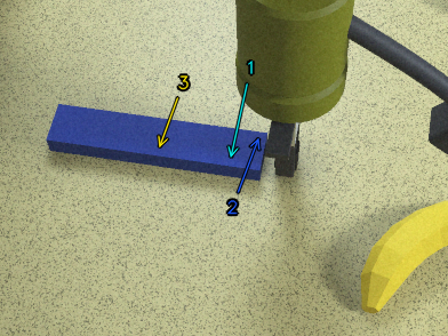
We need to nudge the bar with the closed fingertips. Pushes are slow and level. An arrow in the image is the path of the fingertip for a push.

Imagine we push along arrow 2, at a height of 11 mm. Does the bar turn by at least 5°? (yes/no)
yes
